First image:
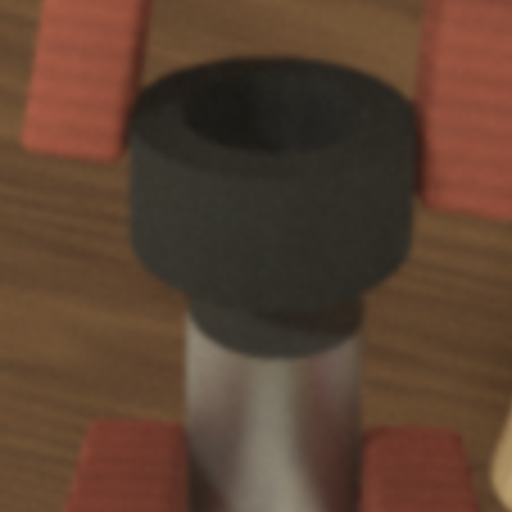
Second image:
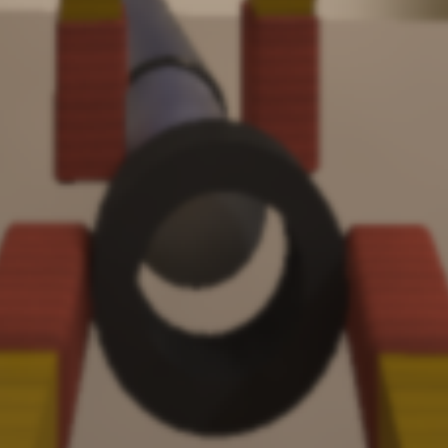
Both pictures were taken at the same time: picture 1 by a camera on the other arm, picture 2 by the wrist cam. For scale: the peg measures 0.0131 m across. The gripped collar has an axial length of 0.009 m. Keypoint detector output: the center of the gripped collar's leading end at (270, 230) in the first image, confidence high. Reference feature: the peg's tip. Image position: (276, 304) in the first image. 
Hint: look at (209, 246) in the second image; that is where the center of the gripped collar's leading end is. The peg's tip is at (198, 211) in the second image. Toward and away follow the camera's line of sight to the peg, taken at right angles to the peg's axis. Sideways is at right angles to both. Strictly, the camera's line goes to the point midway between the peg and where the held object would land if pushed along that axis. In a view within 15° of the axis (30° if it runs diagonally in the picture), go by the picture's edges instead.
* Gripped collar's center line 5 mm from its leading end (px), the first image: (271, 166)
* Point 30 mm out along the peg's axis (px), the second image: (243, 345)
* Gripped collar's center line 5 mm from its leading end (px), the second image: (216, 266)
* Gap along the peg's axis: 4.9 mm
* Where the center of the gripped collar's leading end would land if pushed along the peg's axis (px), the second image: (204, 229)
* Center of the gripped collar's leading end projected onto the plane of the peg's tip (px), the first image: (269, 292)
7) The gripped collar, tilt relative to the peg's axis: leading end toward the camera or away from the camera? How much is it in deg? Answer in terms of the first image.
0°
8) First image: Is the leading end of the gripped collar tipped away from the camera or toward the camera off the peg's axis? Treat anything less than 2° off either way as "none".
none
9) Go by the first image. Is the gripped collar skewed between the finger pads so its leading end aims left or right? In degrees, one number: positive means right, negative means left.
7
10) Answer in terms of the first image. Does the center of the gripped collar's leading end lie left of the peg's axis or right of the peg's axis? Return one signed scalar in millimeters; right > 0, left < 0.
-0.5
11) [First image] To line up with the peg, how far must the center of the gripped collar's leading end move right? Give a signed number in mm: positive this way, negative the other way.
0.5
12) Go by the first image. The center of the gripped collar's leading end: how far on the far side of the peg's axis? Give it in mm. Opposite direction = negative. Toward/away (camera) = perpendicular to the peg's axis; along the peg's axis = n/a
1.5
